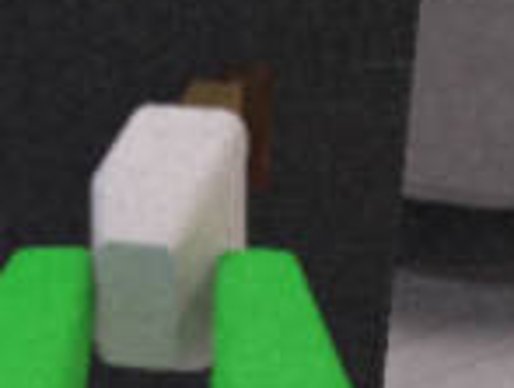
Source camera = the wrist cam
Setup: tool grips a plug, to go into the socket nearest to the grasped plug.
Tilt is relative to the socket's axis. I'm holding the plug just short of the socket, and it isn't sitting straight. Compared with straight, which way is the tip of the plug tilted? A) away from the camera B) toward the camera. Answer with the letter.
A

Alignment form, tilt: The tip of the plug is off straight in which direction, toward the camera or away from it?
The tip is off straight by 3.0° away from the camera.

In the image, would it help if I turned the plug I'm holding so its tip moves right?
No

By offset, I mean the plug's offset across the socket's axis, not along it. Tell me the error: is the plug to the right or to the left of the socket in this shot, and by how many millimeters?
To the left, 2.3 millimeters

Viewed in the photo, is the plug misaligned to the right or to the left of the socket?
Left

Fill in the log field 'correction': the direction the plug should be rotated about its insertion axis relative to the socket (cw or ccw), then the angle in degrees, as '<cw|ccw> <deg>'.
cw 2.5

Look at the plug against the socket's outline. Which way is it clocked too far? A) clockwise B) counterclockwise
B
